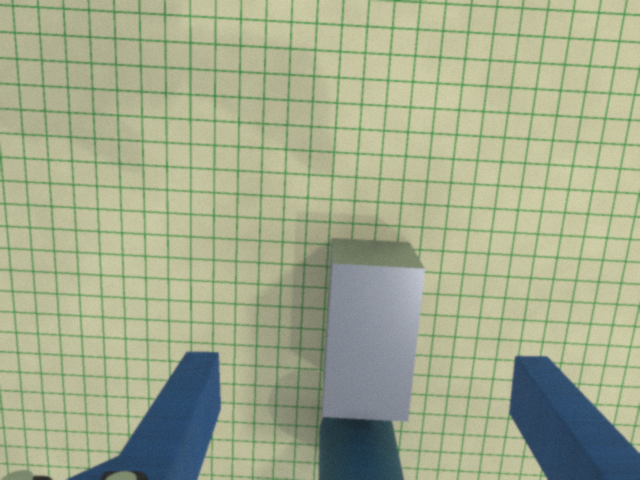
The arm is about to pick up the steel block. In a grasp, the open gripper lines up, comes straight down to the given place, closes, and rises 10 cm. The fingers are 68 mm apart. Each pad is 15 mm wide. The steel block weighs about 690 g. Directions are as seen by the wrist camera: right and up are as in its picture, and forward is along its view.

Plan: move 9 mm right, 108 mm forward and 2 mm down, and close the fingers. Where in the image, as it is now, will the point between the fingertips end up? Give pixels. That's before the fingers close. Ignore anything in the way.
(365, 323)

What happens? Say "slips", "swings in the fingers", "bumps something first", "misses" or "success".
success

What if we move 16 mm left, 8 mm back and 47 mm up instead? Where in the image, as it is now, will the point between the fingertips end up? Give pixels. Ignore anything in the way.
(295, 178)
